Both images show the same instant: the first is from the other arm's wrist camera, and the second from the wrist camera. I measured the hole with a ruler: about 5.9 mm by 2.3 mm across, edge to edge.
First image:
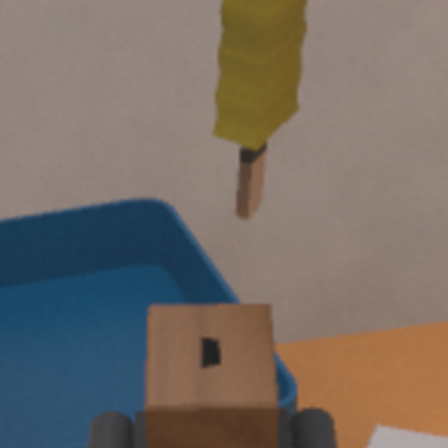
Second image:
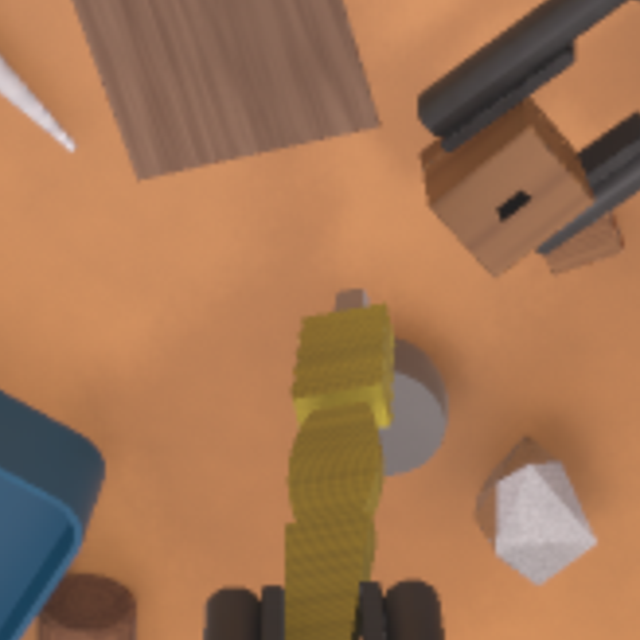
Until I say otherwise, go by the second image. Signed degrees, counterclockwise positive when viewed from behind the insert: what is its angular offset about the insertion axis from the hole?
-29
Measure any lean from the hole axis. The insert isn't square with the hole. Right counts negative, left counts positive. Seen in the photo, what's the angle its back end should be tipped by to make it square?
-3°
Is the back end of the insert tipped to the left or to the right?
left
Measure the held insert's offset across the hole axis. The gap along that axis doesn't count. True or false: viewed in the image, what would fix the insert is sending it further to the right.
True
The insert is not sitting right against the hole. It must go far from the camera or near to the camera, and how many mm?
Near to the camera, by 9 mm.
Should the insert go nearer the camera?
Yes
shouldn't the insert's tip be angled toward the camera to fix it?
yes
